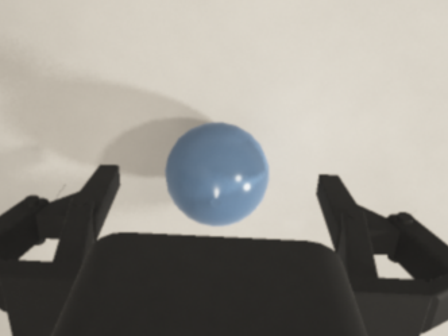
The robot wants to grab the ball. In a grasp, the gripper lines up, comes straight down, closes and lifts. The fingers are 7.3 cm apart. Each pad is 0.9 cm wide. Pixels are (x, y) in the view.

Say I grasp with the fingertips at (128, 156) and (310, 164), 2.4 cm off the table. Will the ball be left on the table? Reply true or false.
false
